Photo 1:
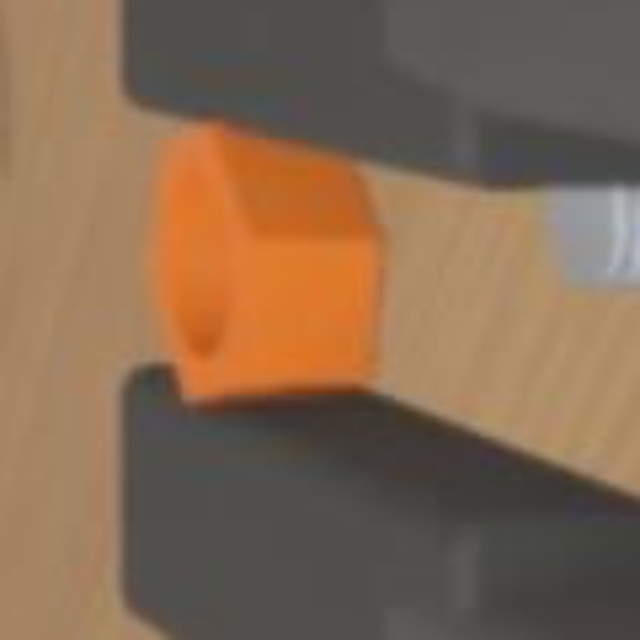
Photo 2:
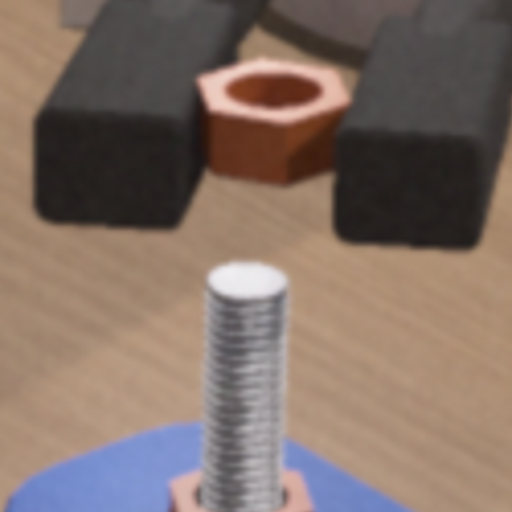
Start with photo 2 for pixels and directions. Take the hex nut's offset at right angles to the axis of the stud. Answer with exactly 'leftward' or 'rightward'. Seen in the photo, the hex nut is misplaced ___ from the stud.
rightward
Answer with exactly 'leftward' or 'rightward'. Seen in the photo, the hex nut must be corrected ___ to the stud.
leftward
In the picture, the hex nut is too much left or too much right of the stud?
Too much right
